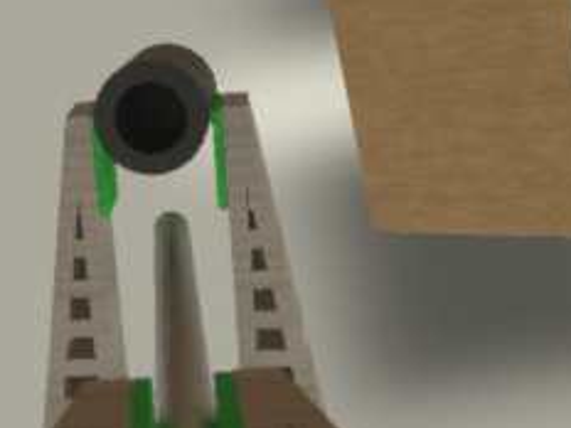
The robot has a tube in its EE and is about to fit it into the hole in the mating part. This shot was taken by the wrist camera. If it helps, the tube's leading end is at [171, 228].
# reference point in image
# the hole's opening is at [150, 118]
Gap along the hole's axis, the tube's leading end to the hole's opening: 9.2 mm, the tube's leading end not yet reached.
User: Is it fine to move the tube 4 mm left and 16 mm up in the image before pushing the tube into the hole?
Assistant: No. Swing the tube's tail end 5 deg left, pivoting on its tip. Then make that move, and push it straight in.
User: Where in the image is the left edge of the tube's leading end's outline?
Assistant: [153, 228]
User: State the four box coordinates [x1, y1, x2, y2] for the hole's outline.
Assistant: [114, 81, 187, 154]
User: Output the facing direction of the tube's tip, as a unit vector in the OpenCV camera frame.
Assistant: [-0.03, -0.23, 0.97]
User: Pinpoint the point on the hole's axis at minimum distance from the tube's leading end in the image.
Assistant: [145, 126]
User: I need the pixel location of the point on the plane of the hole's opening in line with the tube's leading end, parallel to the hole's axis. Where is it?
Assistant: [175, 215]
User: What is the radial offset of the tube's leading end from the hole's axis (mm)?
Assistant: 17
